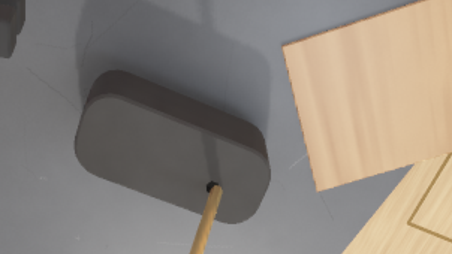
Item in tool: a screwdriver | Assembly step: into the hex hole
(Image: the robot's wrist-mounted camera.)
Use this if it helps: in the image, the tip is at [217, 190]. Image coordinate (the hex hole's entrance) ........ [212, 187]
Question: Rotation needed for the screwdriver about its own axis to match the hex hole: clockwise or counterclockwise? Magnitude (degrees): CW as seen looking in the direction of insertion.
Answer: Unclear from this view: somewhere between 31.0° clockwise and 1.0° counterclockwise. I'd look again from closer, or from another side.
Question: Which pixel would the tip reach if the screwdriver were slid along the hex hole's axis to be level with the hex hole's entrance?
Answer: [217, 189]
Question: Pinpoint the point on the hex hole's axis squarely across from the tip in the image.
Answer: [212, 188]
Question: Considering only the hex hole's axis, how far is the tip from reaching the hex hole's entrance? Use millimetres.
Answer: 0.4 mm
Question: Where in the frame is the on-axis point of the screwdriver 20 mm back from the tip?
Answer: [207, 220]
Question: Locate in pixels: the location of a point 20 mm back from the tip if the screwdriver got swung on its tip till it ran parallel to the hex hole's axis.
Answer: [218, 217]
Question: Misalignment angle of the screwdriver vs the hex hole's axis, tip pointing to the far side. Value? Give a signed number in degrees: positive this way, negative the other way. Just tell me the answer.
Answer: -3.1
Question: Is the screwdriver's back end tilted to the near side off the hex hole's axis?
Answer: no
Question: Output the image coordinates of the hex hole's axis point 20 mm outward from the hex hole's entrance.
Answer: [213, 214]
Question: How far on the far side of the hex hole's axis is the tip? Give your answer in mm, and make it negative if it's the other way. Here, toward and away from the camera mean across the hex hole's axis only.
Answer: 0.7
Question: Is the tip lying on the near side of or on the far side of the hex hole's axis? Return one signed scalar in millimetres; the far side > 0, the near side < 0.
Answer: 0.7
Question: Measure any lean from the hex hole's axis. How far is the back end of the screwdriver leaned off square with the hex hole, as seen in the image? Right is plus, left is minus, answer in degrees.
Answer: -9.9°
